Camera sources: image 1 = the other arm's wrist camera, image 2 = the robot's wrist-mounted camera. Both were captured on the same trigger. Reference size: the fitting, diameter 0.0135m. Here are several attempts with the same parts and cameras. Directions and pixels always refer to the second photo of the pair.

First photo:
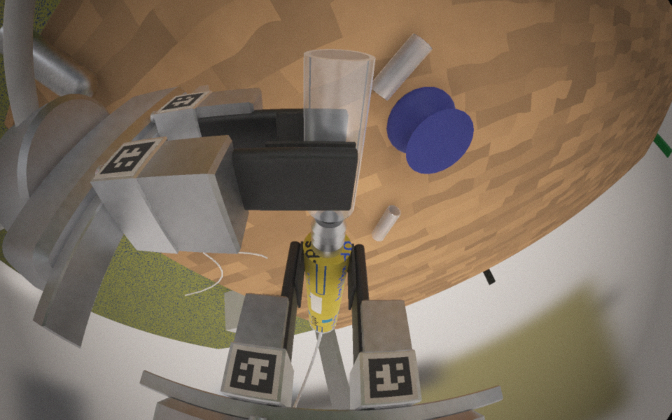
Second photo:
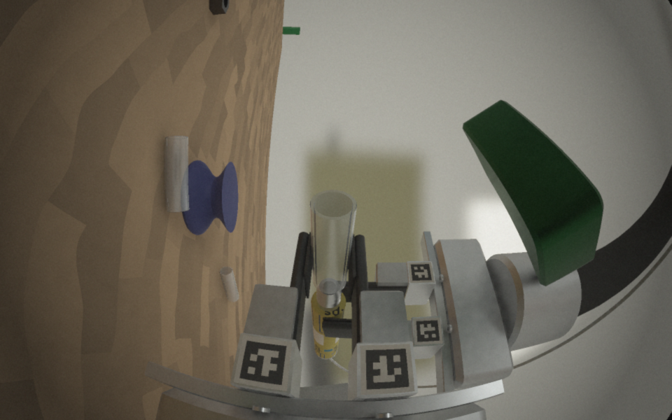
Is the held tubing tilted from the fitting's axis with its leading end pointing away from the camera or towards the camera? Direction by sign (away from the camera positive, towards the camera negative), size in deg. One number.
0
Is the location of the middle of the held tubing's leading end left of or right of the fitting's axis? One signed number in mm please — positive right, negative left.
0
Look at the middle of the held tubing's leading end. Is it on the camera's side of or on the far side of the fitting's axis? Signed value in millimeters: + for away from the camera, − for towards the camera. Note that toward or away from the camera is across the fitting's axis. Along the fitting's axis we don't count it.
0
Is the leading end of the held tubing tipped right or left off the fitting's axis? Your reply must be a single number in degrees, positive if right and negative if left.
0

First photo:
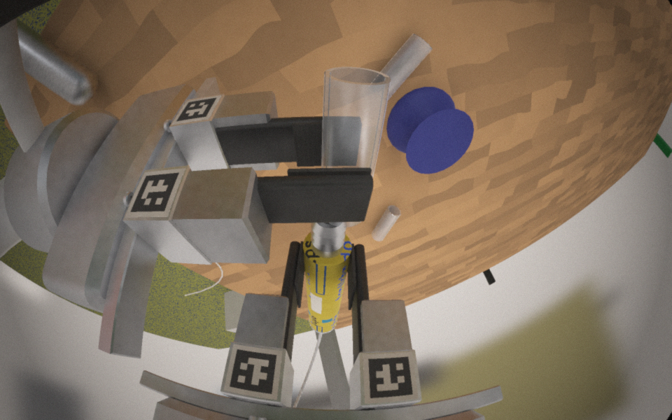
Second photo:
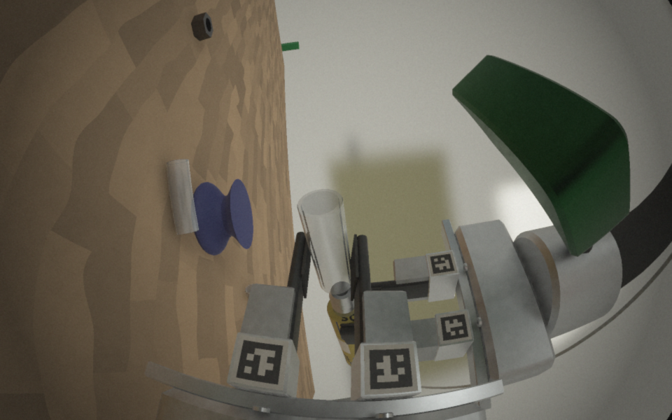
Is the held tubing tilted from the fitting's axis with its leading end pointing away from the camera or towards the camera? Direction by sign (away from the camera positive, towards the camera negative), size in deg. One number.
+1
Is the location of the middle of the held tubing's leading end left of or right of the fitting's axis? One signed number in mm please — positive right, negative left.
-1
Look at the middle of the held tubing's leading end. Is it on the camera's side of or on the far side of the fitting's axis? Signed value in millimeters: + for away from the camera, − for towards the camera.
+6
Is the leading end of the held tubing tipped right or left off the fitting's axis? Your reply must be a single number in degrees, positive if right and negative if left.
-1
